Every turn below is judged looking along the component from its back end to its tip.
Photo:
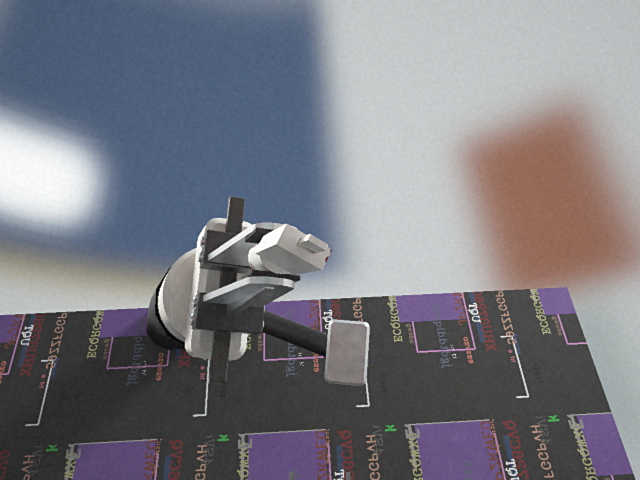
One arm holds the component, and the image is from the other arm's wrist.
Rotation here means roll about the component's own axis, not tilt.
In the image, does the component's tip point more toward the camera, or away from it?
toward
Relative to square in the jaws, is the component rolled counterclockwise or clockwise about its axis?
counterclockwise
